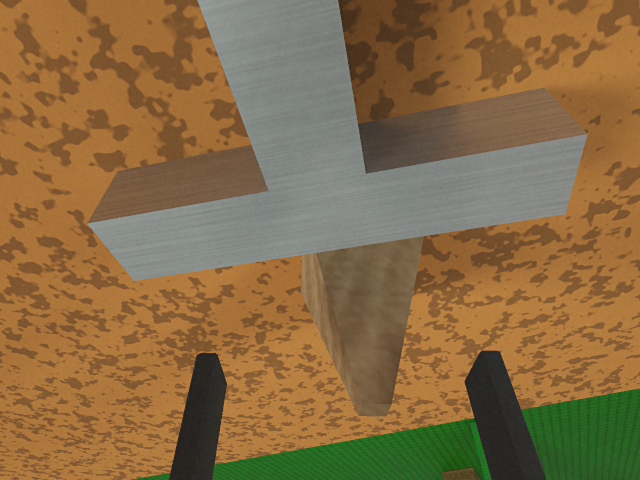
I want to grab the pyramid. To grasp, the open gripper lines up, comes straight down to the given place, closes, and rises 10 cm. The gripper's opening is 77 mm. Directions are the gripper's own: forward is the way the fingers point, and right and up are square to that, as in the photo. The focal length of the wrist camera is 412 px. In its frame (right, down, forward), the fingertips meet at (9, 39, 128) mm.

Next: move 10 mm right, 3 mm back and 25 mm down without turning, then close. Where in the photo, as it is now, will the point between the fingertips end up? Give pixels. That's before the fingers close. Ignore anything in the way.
(373, 409)

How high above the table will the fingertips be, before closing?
64 mm

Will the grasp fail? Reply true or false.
false

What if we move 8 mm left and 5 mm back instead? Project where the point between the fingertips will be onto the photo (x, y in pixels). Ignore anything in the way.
(321, 381)

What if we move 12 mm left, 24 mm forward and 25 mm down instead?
(309, 342)
